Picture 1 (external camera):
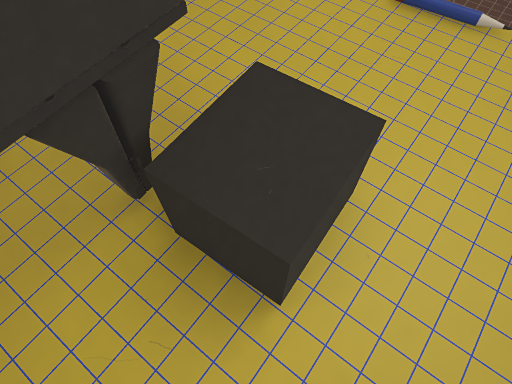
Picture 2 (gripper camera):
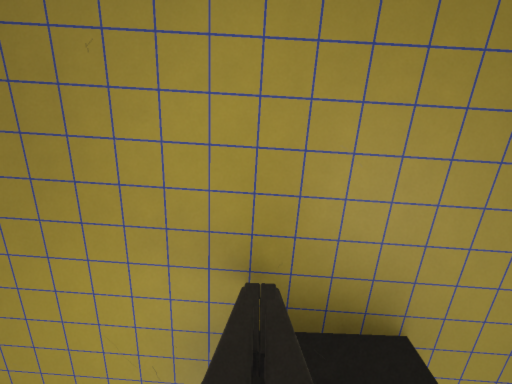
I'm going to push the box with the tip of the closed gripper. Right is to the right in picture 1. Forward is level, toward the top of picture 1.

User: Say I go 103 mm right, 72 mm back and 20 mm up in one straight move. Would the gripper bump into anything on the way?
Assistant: Yes
